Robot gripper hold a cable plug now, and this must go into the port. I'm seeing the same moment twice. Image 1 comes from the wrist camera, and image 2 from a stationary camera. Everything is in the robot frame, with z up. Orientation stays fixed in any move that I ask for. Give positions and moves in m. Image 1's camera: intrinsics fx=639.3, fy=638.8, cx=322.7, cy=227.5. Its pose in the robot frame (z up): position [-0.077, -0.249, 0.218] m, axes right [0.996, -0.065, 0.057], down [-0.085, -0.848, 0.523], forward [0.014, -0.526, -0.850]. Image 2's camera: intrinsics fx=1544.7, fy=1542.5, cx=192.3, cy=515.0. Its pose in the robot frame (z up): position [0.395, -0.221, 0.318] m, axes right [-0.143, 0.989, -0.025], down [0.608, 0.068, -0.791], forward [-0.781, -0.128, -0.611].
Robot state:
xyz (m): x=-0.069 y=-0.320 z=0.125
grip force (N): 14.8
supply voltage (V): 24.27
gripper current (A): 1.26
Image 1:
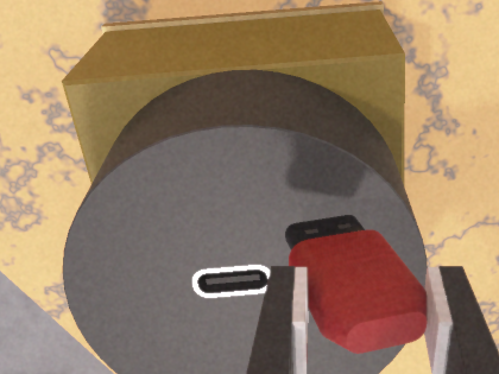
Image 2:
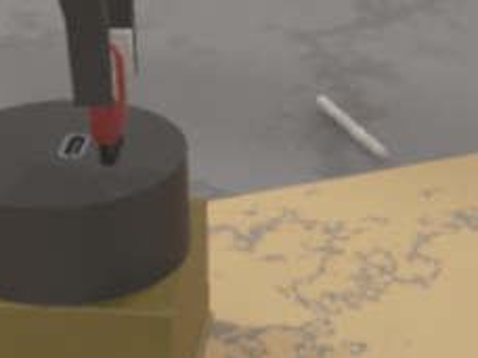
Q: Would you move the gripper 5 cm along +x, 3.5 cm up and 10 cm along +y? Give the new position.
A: x=-0.019 y=-0.220 z=0.160
